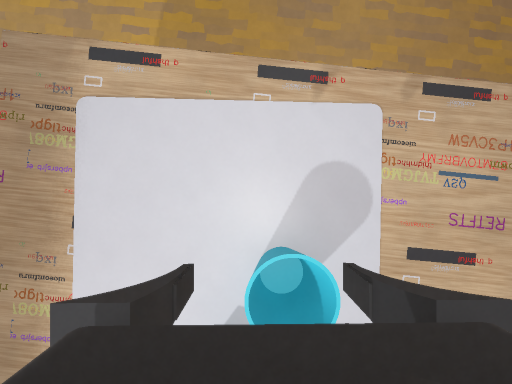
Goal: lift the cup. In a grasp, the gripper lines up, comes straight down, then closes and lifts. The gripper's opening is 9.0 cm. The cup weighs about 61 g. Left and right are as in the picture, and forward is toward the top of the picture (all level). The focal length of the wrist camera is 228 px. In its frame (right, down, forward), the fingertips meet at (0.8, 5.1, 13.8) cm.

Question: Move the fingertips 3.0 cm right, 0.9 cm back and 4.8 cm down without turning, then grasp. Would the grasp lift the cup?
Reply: No.

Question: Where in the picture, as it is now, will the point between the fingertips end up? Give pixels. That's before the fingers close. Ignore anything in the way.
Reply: (300, 265)

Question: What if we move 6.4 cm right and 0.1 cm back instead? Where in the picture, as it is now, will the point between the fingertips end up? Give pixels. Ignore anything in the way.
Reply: (373, 277)

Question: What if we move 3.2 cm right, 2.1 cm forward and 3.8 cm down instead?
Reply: (306, 231)

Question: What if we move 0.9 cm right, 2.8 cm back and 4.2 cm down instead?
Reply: (276, 293)

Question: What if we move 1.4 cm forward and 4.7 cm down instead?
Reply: (264, 238)

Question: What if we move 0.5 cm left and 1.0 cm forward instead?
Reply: (260, 259)

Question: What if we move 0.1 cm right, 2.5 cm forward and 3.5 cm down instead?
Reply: (266, 226)

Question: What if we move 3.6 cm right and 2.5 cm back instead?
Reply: (328, 317)
